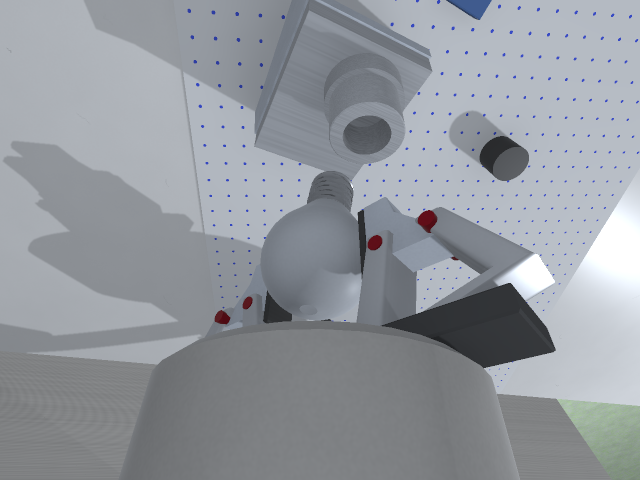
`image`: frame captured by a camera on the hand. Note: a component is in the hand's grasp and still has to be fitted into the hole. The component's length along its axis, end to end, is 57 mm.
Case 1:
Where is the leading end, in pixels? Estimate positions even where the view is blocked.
x=332, y=187
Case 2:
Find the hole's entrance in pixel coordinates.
x=366, y=136
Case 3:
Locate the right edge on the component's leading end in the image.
x=352, y=187
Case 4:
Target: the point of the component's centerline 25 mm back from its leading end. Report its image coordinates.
x=323, y=232
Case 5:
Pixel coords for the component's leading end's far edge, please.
x=333, y=202
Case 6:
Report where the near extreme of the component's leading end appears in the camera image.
x=331, y=171
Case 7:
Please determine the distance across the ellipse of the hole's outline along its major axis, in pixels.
49
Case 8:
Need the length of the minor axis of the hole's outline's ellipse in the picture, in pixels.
39
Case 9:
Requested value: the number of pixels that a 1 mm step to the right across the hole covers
2.7
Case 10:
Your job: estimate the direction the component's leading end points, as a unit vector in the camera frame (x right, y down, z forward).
[0.15, -0.72, 0.68]
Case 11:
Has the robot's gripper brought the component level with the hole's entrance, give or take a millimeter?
No
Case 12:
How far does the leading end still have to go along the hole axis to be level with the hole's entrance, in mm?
9 mm
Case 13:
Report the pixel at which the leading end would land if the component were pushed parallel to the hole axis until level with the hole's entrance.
x=332, y=171
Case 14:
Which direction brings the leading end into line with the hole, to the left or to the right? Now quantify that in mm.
14 mm right
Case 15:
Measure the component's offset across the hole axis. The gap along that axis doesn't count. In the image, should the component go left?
No
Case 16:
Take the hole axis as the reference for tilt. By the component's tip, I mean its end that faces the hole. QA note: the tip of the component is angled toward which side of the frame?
Right
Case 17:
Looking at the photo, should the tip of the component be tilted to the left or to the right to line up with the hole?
To the left.
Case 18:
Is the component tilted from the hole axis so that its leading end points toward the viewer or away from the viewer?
Away
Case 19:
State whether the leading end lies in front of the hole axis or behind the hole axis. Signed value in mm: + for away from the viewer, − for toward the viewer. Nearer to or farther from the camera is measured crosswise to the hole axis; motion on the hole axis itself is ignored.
+17
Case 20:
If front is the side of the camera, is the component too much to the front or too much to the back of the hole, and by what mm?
Too much to the back, 17 mm.
